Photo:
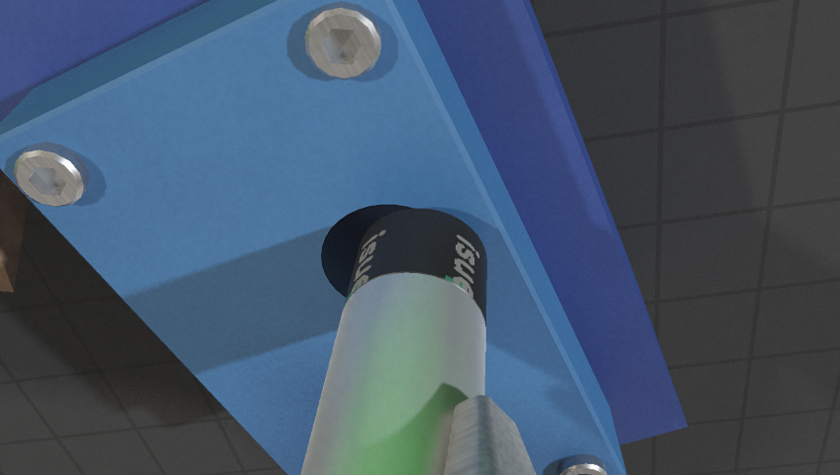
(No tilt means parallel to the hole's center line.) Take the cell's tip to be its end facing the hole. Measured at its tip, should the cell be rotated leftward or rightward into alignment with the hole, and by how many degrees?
Leftward, 5°
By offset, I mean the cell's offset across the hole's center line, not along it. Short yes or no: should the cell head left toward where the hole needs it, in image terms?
Yes
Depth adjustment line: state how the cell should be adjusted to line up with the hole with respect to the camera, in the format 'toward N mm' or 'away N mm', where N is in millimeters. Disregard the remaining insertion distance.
away 1 mm
